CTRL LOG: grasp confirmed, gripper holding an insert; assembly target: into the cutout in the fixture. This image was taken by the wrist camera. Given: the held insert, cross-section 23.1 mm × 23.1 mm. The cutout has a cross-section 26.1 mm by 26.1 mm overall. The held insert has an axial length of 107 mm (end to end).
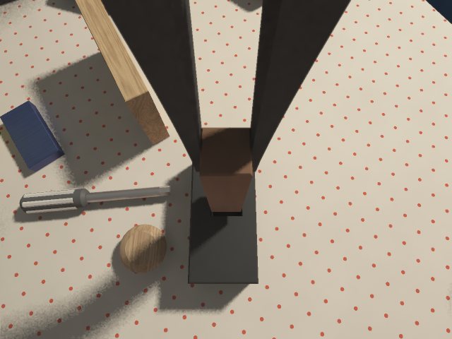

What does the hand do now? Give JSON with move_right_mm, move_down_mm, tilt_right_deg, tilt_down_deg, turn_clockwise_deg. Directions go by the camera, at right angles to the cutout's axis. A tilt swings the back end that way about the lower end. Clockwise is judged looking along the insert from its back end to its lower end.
{"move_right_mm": 0.1, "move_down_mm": 0.0, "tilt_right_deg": 0, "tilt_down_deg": 0, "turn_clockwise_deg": 0}
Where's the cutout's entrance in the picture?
[226, 200]
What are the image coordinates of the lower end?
[226, 197]
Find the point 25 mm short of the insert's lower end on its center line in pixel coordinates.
[226, 191]
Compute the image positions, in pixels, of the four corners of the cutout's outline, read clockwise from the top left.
[211, 185], [241, 185], [241, 215], [210, 215]
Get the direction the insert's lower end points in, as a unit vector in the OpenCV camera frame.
[0.00, 0.29, 0.96]
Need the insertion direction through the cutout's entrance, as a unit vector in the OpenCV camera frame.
[0.00, 0.30, 0.96]
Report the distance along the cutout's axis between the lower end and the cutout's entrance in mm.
Can't tell exactly when looking along the axis: about 9 to 34 mm. A look from the side would help.
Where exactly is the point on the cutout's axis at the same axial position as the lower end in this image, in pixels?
[226, 197]
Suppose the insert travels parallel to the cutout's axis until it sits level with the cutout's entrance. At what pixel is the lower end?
[226, 200]
